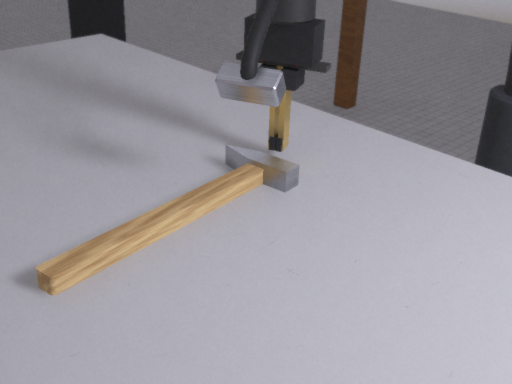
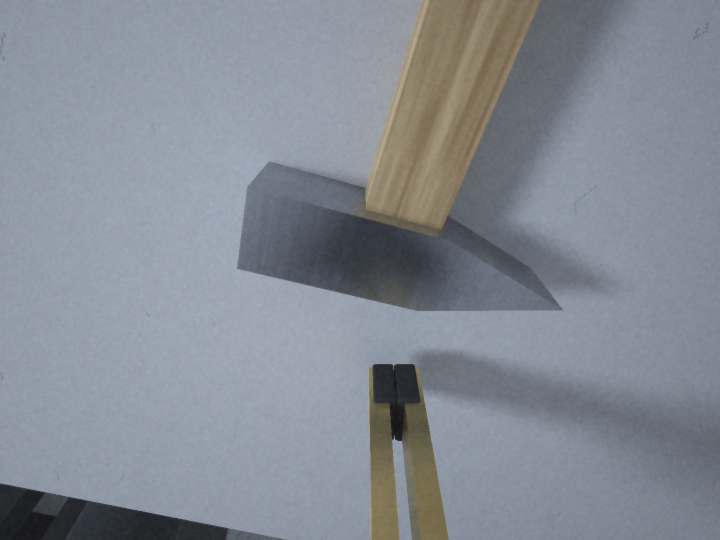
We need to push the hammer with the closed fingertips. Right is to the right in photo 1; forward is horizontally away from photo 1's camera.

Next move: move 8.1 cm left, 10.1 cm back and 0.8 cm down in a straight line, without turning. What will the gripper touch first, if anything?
The hammer
